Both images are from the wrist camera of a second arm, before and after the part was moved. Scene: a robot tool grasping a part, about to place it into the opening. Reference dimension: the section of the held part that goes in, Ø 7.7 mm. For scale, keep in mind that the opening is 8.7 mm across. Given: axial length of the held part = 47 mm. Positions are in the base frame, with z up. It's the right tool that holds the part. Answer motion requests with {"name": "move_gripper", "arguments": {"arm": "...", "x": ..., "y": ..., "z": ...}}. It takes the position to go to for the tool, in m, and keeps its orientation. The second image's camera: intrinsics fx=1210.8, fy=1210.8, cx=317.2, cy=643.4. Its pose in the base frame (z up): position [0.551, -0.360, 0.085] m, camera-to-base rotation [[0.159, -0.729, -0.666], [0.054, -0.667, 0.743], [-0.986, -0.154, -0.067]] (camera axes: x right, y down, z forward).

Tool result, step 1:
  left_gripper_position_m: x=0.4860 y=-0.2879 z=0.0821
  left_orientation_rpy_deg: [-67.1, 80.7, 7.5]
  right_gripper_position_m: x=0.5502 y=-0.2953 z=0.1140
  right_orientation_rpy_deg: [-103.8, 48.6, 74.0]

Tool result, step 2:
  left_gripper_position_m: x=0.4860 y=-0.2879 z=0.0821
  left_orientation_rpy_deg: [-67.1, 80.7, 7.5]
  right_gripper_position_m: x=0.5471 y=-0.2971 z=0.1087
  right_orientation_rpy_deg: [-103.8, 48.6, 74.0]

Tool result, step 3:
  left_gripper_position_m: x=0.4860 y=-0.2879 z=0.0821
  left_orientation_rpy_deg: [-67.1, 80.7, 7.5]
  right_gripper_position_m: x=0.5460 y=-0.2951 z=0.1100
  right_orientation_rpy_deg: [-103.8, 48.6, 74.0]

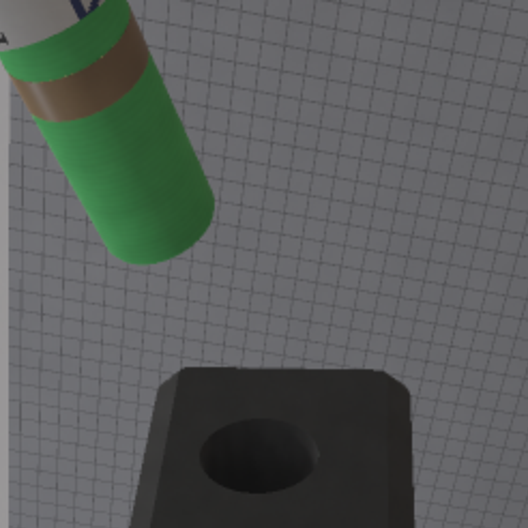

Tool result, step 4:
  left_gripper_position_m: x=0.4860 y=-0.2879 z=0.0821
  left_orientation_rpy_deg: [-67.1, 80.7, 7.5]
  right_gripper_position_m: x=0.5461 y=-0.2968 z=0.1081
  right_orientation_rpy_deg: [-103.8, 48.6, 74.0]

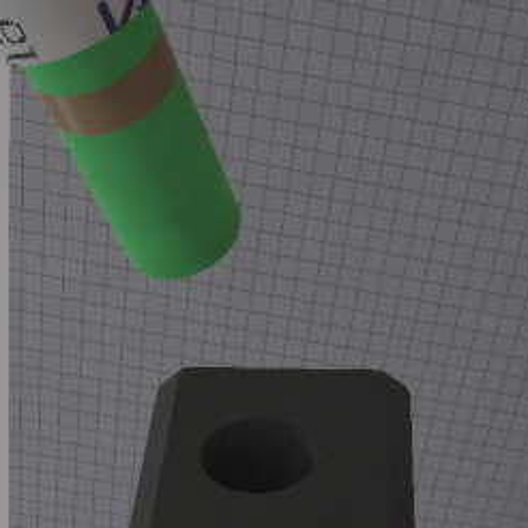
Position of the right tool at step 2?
x=0.5471 y=-0.2971 z=0.1087

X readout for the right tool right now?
0.5461 m

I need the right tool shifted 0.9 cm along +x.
{"name": "move_gripper", "arguments": {"arm": "right", "x": 0.5551, "y": -0.2968, "z": 0.1081}}
